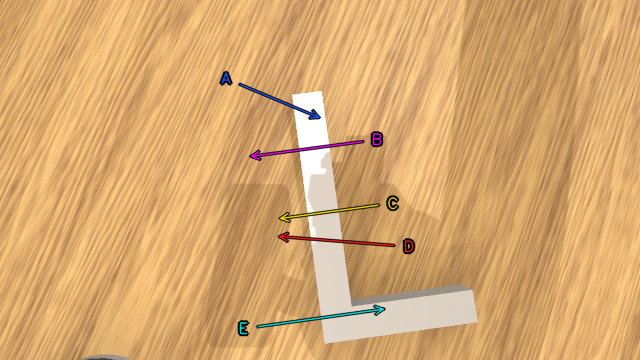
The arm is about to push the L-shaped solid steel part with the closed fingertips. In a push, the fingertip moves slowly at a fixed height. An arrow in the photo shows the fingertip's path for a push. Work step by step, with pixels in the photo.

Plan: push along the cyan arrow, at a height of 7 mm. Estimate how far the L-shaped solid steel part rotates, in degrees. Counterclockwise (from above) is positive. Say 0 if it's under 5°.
Center of mass: (350, 243)
Path: (257, 326) to (383, 309)
Looking along the push, its line passes 33 mm right of the center of mass.
Pushing on the right turns it counterclockwise.
Answer: 32
